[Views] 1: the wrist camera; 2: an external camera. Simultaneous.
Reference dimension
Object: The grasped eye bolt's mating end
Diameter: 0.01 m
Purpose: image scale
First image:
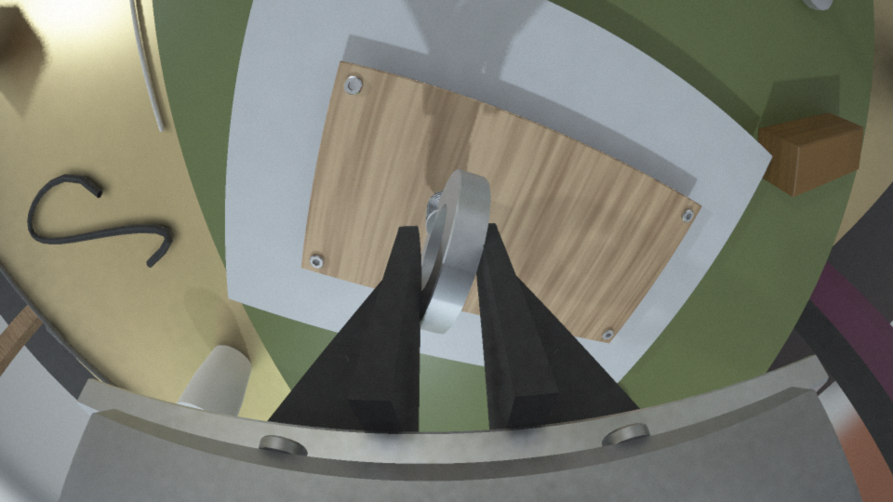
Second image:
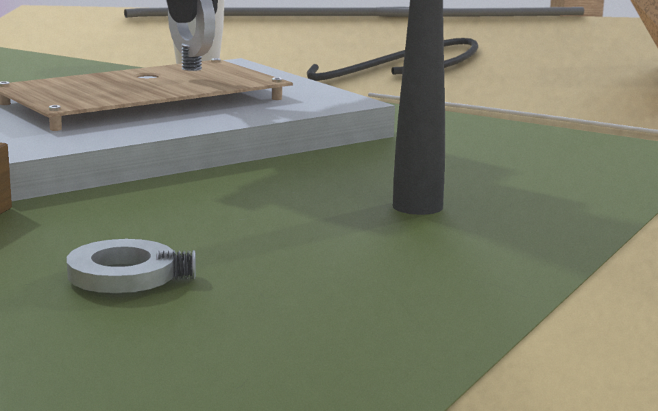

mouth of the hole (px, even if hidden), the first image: [464, 266]
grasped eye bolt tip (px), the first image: [444, 206]
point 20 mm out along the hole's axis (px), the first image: [468, 306]
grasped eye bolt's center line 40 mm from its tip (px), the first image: [446, 298]
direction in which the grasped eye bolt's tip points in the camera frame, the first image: [-0.01, -0.51, 0.86]
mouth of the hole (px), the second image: [147, 75]
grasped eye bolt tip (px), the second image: [191, 69]
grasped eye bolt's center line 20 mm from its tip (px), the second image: [191, 27]
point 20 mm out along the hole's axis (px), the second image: [146, 34]
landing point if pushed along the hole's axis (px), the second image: [191, 79]
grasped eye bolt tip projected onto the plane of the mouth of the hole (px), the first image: [444, 199]
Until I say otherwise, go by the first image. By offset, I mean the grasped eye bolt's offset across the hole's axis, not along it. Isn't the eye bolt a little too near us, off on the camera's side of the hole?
Yes
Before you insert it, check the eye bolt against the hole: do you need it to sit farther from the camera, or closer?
Farther
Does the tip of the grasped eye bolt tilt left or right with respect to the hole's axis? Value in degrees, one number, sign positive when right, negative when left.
0
